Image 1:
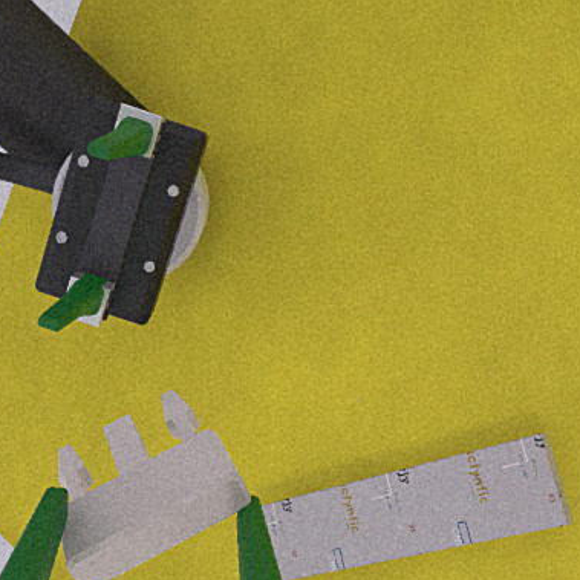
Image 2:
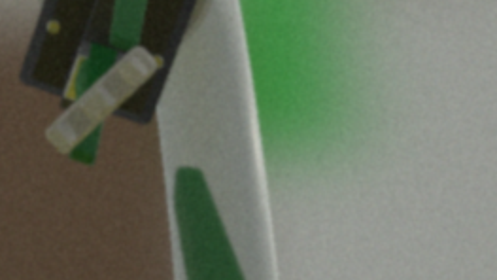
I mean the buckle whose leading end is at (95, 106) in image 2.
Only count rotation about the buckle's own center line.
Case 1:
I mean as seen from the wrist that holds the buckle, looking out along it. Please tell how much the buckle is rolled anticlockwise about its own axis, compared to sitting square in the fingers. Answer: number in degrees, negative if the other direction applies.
27
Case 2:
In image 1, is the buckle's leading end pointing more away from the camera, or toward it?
away
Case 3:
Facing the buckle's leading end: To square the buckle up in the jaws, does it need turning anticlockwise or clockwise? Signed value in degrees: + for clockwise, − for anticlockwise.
-27
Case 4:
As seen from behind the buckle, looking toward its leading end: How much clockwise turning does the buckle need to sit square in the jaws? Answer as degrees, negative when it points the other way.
27
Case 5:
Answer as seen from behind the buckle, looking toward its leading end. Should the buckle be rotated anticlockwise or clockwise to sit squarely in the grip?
clockwise
